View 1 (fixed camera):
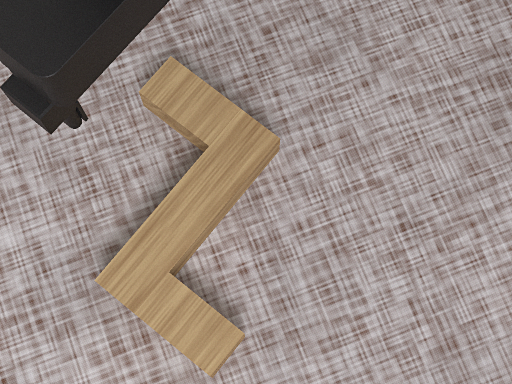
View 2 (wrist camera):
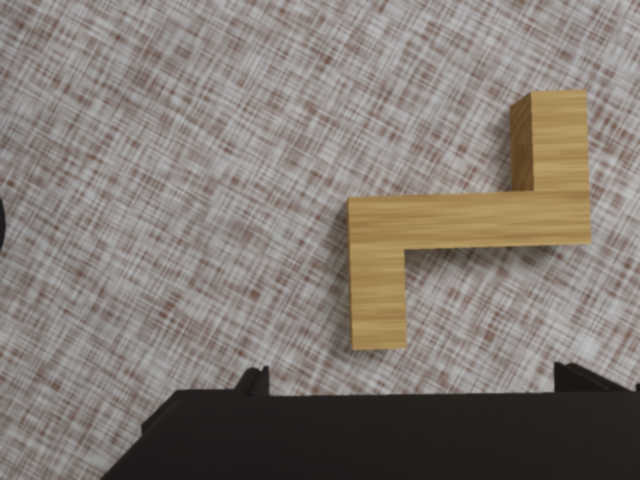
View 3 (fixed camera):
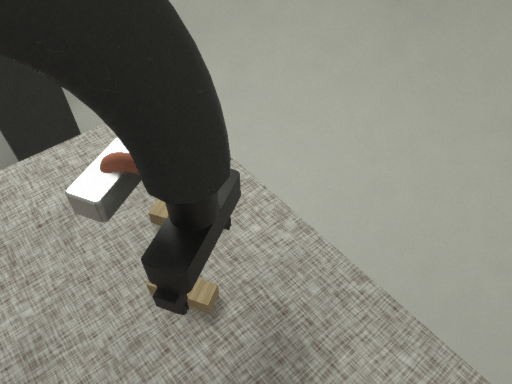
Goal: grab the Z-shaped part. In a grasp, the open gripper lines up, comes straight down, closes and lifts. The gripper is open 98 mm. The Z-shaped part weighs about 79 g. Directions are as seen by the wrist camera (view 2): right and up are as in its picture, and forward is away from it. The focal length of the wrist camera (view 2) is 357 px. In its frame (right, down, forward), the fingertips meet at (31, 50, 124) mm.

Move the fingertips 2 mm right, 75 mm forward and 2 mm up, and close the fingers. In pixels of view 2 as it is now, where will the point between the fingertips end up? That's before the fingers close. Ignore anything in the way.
(379, 326)

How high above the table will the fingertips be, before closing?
4 mm

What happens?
It's held firmly, and lifts cleanly.

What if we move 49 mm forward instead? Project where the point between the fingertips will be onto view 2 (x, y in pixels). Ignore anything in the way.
(384, 343)

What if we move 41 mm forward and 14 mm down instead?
(387, 377)
